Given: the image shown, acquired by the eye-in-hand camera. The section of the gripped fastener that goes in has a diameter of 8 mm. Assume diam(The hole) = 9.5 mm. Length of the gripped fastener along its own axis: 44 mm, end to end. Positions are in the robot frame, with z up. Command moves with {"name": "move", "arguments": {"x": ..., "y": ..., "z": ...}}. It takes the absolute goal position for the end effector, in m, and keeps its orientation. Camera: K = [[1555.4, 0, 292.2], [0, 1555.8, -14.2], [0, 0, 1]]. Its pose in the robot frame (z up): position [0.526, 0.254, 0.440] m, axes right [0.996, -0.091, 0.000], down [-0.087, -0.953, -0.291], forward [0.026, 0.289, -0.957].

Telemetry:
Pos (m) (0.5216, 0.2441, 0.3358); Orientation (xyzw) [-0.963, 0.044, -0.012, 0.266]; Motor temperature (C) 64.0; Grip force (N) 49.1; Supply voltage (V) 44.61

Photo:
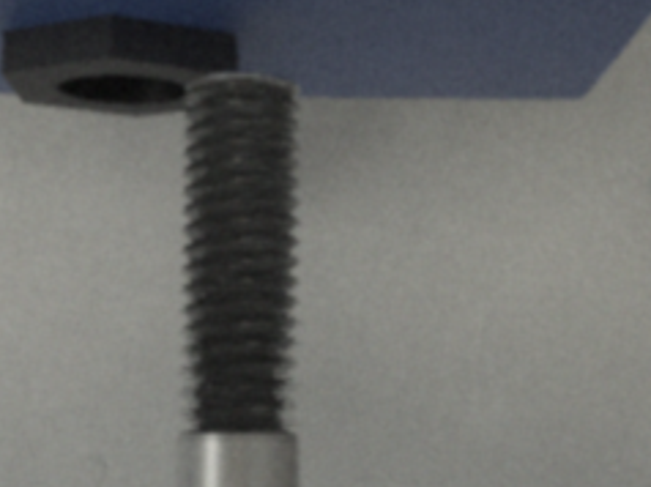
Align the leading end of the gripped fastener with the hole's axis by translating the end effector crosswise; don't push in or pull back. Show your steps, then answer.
Now at (0.5216, 0.2441, 0.3358)
Move by (-0.0085, 0.0009, -0.0049)
x: 0.5216 - 0.0085 = 0.5131
y: 0.2441 + 0.0009 = 0.2450
z: 0.3358 - 0.0049 = 0.3309
Final answer: {"name": "move", "arguments": {"x": 0.5131, "y": 0.2450, "z": 0.3309}}

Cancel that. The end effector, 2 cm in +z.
{"name": "move", "arguments": {"x": 0.5216, "y": 0.2441, "z": 0.3558}}
